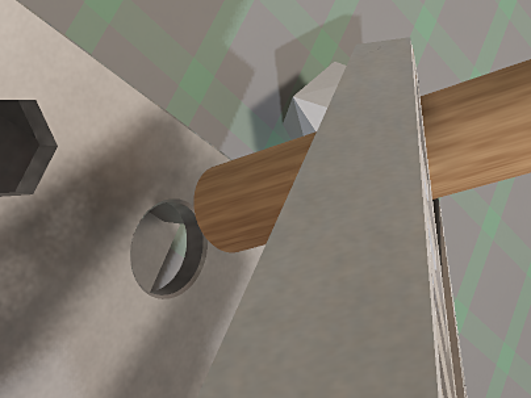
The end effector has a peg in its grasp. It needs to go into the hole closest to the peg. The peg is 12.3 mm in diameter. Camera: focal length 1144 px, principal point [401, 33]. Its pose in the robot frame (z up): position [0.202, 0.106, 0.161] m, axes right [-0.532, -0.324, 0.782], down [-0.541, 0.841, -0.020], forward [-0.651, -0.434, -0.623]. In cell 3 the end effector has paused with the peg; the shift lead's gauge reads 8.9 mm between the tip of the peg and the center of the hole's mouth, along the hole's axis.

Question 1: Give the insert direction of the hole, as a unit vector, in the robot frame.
[0.00, 0.00, -1.00]
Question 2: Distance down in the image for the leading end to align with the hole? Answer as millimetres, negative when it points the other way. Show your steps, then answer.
Leading end at [227, 208], hole at [170, 248]
Gap along the axis ≈ 8.9 mm
Pushed straight in, it lands at [185, 203]
Its miss has a component of 46.5 px up in the image
Scale that way ≈ 7.16 px/mm
Offset = 46.5 / 7.16 = 6.5 mm
Answer: 6.5
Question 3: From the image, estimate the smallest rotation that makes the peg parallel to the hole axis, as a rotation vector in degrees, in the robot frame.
[-15, -7, 0]
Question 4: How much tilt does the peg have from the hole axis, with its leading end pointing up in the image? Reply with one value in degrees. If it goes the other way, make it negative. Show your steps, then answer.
Leading end at [227, 208]
30 mm back along its center line: [393, 157]
If it were straight, that would be at [396, 227]
The difference has a component of 68.2 px up in the image
At about 8.21 px/mm, that's 68.2 / 8.21 = 8.3 mm
Its rear end leans asin(8.3 / 30) = 16° that way, so its leading end points down in the image
Answer: -16
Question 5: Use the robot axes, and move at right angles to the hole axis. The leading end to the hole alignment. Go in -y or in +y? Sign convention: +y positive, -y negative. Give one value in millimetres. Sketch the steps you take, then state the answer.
Move down in the image ≈ 6.5 mm, along [-0.34, 0.94, 0.00]
Move away from the camera ≈ -1.4 mm, along [-0.94, -0.34, 0.00]
y: 6.5 × 0.94 + -1.4 × -0.34 = 6.6 mm
Answer: 6.6
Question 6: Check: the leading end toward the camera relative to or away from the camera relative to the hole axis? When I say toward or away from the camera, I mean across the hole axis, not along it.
away
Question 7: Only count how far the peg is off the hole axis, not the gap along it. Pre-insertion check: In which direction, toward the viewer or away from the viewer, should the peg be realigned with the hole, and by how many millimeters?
Toward the viewer, 1.4 mm
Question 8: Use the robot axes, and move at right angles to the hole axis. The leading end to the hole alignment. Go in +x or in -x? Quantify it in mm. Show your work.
Move down in the image ≈ 6.5 mm, along [-0.34, 0.94, 0.00]
Move away from the camera ≈ -1.4 mm, along [-0.94, -0.34, 0.00]
x: 6.5 × -0.34 + -1.4 × -0.94 = -0.9 mm
Answer: -x, 0.9 mm
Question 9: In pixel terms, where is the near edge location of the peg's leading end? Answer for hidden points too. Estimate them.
[193, 203]
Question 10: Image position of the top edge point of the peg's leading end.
[226, 165]
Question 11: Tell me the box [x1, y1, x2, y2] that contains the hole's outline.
[133, 202, 205, 295]
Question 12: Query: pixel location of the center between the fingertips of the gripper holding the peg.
[401, 140]
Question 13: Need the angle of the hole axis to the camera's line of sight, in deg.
41°
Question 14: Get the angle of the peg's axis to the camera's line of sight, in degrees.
44°
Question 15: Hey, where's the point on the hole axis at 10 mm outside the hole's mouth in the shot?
[218, 255]
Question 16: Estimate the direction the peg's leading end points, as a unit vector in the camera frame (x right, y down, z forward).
[-0.77, 0.29, 0.57]
